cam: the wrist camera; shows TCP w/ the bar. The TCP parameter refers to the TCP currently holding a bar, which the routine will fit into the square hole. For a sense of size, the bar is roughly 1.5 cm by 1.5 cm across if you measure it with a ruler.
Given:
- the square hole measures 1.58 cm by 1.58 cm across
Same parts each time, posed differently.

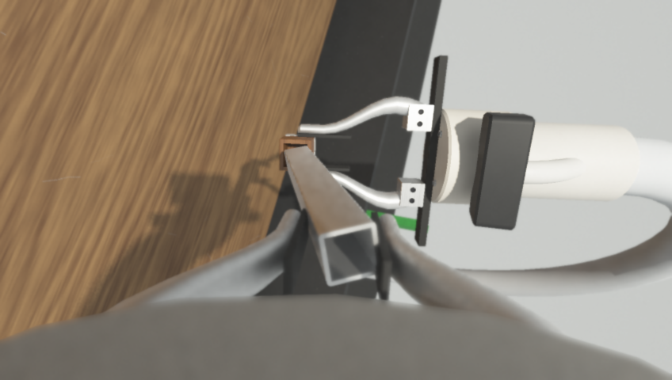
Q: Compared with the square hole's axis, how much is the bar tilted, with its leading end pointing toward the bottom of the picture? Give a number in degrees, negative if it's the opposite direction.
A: -1
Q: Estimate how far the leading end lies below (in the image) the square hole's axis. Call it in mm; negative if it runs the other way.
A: +0.9
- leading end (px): (297, 159)
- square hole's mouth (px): (295, 155)
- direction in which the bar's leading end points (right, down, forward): [-0.20, -0.26, 0.94]

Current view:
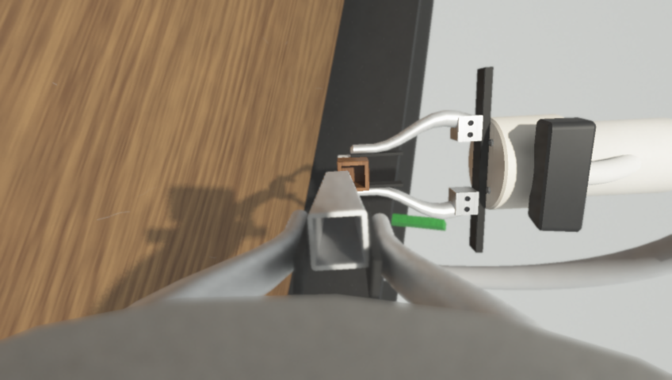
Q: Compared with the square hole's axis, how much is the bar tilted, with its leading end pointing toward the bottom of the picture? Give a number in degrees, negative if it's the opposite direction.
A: +7
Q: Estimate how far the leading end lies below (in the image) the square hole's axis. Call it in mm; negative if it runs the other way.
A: +1.5
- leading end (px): (337, 182)
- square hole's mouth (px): (353, 177)
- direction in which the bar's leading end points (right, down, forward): [0.00, -0.13, 0.99]

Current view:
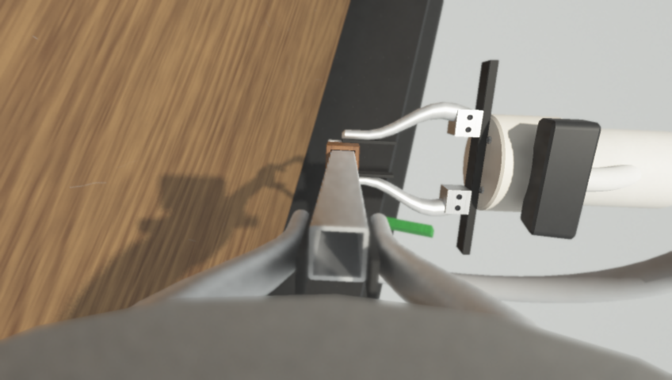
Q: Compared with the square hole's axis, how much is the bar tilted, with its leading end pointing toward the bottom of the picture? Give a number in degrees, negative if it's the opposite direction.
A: 0
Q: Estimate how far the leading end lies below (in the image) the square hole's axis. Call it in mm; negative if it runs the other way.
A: 0.0
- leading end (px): (342, 162)
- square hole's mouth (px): (342, 162)
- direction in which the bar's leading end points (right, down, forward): [0.03, -0.25, 0.97]

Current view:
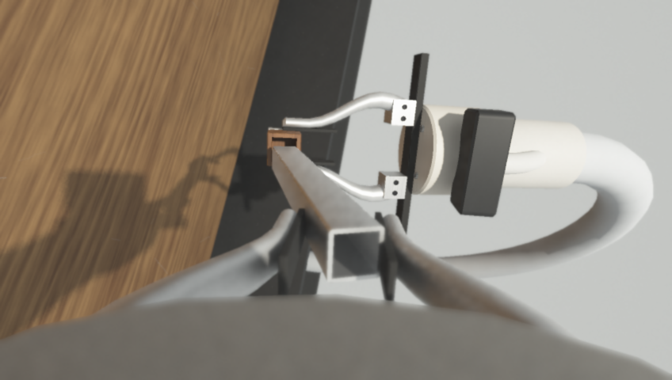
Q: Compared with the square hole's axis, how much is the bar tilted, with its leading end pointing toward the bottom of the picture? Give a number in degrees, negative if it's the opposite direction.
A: 0
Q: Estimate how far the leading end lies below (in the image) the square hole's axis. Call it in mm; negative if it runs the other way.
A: +4.3
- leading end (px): (284, 158)
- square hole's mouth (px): (284, 150)
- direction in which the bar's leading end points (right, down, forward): [-0.27, -0.27, 0.92]
